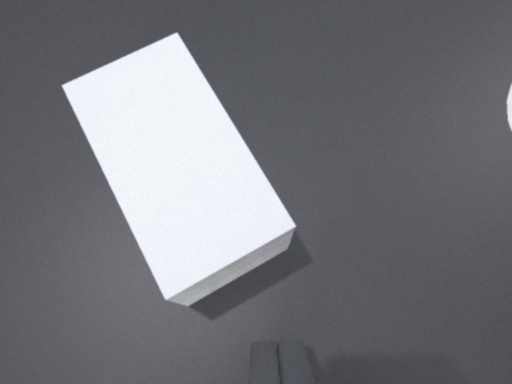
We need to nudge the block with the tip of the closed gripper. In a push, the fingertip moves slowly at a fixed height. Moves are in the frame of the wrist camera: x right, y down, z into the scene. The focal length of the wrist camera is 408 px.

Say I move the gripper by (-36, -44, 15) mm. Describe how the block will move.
It slides, and turns clockwise by about 20° (seen from above).
